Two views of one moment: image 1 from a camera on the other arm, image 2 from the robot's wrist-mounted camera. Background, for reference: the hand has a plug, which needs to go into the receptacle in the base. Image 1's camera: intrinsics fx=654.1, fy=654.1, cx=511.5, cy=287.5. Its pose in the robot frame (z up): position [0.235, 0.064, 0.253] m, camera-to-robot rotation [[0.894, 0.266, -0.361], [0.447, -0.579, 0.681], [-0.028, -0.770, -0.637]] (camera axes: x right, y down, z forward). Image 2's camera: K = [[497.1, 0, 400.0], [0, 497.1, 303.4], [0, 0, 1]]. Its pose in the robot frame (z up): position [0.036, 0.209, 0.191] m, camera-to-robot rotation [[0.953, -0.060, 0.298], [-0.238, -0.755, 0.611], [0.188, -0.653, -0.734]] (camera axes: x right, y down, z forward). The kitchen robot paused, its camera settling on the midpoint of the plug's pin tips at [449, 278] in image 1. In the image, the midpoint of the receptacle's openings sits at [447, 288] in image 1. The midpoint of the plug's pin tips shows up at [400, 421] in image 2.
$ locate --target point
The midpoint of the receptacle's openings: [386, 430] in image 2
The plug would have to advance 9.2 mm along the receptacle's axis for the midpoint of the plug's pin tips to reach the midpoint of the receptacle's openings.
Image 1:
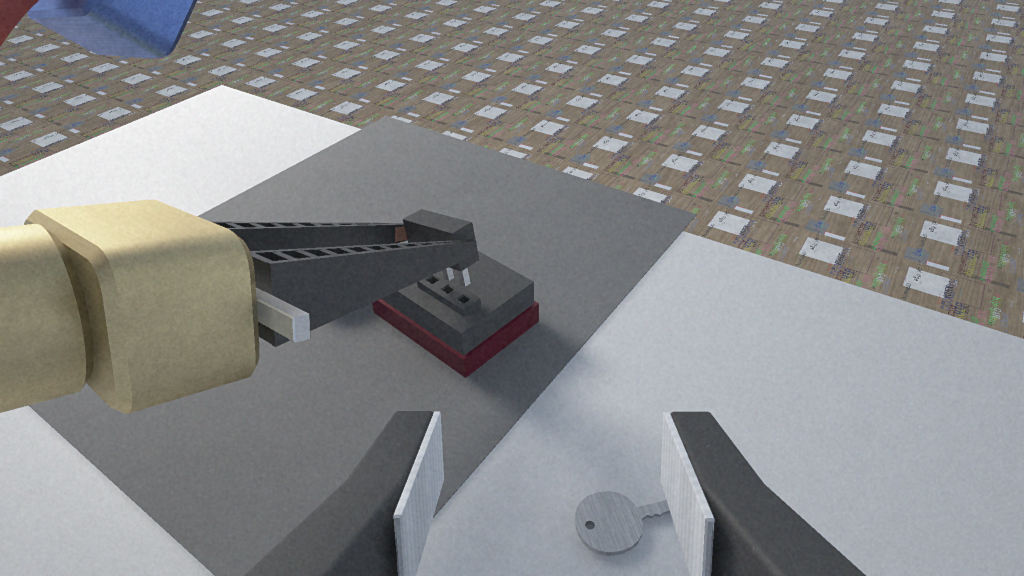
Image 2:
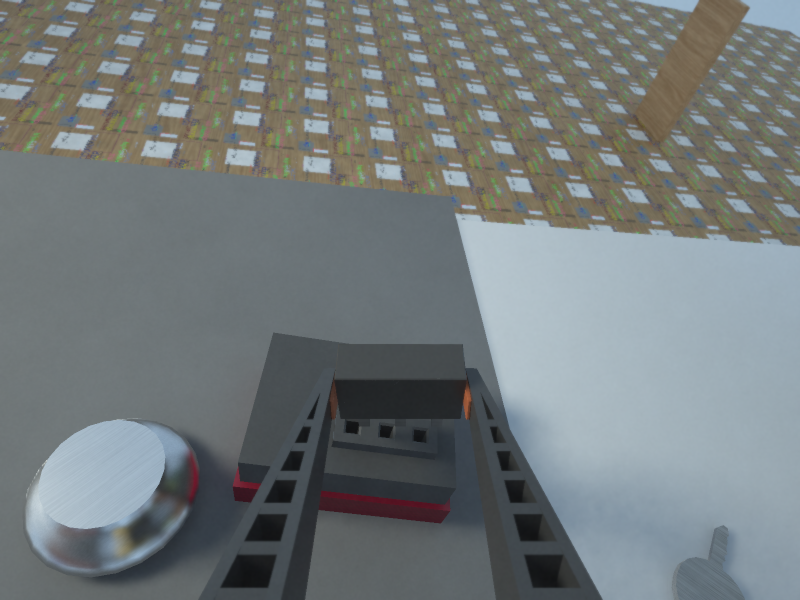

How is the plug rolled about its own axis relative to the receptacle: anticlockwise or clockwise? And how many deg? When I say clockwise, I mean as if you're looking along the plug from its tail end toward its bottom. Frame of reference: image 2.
2.2° anticlockwise
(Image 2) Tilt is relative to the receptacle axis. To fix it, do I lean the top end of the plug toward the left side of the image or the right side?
Right side
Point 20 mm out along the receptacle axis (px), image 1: [444, 258]
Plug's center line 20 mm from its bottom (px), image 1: [441, 243]
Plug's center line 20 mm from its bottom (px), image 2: [400, 387]
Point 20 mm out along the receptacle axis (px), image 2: [397, 401]
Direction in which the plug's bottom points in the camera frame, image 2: [0.00, 0.70, 0.72]
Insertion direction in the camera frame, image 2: [-0.19, 0.65, 0.73]
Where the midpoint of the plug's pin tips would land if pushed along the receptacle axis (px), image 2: [395, 434]
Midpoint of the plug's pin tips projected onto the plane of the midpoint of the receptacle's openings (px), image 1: [450, 292]
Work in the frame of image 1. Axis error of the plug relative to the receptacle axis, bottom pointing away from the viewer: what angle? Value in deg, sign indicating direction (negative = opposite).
-9.9
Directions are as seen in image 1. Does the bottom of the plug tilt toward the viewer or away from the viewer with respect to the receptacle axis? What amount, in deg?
9.9° toward
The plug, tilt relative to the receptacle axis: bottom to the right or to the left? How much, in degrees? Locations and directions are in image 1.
5.2° right
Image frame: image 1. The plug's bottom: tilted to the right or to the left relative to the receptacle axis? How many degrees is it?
5.2° right
